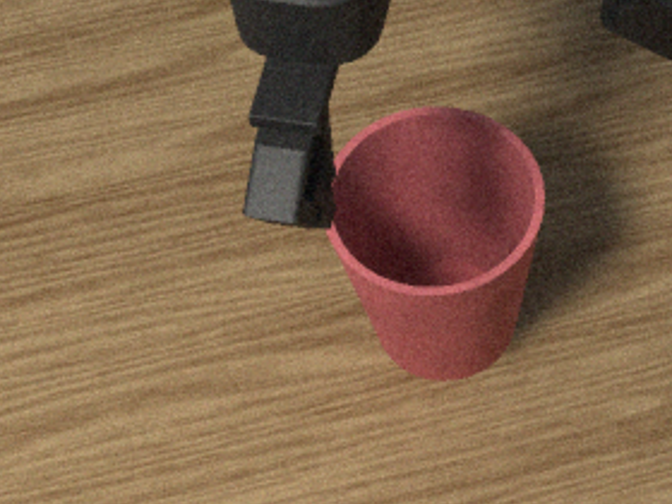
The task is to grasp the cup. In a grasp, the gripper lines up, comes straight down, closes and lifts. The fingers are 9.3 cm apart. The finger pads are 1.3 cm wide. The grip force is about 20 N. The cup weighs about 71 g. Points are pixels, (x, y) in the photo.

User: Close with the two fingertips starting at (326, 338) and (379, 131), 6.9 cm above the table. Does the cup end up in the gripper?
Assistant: No.
